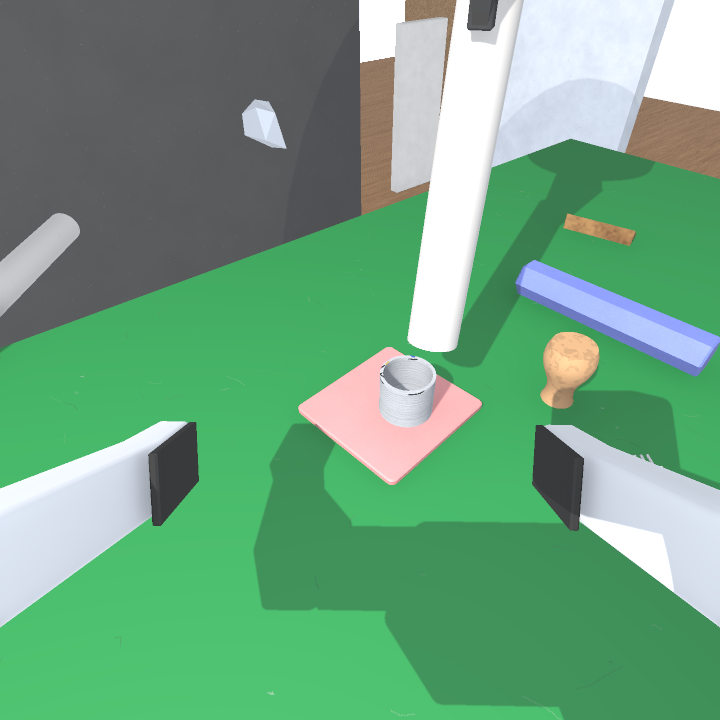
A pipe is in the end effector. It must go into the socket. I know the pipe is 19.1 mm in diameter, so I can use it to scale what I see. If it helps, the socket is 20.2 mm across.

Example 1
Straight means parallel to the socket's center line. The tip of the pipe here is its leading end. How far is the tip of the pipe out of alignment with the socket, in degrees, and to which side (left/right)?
4 degrees, left

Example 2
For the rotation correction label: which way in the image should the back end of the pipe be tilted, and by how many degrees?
Left, 4°

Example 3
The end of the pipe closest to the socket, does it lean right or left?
It leans left.

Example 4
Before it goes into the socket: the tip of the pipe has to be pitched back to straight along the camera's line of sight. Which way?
Away from the lens

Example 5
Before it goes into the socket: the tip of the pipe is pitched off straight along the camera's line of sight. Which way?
Toward the lens

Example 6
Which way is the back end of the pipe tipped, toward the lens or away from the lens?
Away from the lens

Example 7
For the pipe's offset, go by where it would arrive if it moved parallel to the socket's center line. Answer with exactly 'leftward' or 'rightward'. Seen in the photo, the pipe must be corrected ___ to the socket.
leftward

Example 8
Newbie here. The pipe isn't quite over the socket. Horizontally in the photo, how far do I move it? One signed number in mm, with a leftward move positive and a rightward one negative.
+8 mm

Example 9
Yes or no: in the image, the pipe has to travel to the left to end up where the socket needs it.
Yes
